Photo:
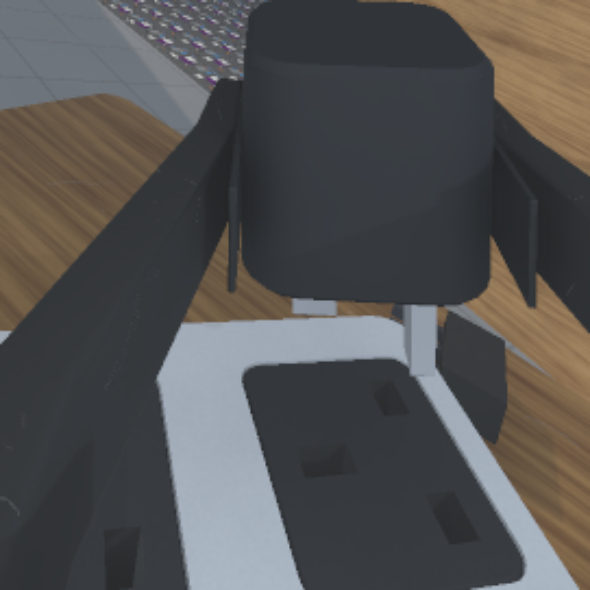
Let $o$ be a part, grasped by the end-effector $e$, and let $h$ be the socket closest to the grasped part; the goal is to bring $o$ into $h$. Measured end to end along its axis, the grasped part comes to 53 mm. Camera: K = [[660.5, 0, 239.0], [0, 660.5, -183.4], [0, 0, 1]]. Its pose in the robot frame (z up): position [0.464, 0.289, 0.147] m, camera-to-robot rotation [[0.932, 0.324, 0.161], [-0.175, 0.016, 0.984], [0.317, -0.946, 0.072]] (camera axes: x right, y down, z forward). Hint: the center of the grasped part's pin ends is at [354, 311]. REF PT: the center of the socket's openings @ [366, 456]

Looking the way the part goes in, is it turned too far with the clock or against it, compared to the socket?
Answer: With it
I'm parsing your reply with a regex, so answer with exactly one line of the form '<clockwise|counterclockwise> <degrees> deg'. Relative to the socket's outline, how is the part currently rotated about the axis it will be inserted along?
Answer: clockwise 17 deg
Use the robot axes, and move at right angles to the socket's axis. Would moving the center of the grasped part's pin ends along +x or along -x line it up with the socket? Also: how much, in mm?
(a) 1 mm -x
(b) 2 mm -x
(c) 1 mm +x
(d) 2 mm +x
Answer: c
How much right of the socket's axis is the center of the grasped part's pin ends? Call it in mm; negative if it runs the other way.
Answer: -5
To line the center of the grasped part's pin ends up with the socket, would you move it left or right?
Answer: right
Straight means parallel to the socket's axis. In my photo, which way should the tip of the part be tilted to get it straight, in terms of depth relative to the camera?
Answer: Toward the camera
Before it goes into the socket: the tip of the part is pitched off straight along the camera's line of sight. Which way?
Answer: Away from the lens
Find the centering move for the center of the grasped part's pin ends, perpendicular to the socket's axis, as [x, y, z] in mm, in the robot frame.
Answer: [1.0, -10.1, 0.1]
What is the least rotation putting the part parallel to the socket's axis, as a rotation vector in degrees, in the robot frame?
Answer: [-1, 7, 0]
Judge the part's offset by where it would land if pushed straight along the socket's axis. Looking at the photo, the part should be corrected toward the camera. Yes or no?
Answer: Yes
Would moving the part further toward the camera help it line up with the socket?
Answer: Yes
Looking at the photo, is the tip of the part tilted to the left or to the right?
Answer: To the right.
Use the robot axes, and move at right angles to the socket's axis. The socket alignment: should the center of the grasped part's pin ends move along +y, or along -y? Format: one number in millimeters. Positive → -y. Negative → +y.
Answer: 10
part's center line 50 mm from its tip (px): [358, 43]
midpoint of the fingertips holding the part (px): [349, 121]
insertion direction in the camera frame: [-0.14, 0.99, -0.03]
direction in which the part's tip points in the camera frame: [-0.01, 1.00, 0.01]
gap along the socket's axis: 17 mm
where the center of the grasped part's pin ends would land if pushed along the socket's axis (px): [342, 404]
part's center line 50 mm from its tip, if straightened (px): [390, 43]
